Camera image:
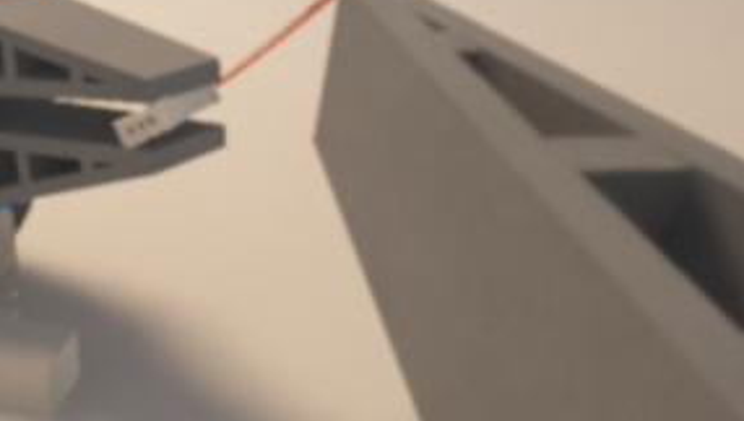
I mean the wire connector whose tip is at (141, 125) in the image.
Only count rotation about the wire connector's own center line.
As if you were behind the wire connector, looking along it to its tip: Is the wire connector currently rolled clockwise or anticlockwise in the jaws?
Clockwise
